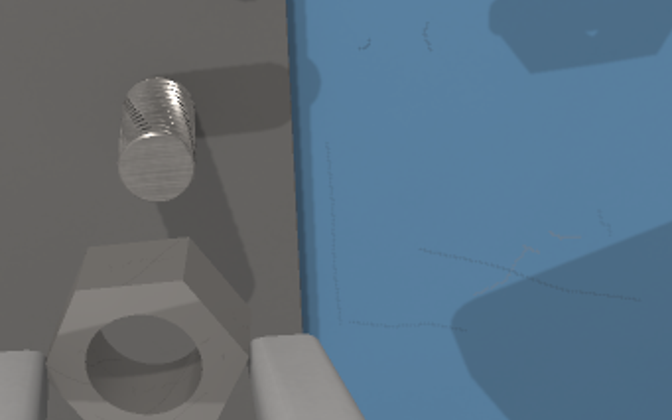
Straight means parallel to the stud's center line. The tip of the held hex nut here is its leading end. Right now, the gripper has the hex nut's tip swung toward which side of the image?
Right
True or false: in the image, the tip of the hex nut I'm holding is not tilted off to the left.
True
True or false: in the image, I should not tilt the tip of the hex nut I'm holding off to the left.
False
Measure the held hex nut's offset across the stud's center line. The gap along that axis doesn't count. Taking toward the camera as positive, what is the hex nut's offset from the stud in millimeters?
5.8 mm
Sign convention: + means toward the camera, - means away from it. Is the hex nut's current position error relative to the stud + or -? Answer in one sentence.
The error is +.
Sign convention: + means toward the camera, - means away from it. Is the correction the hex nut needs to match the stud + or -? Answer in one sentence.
The correction is -.
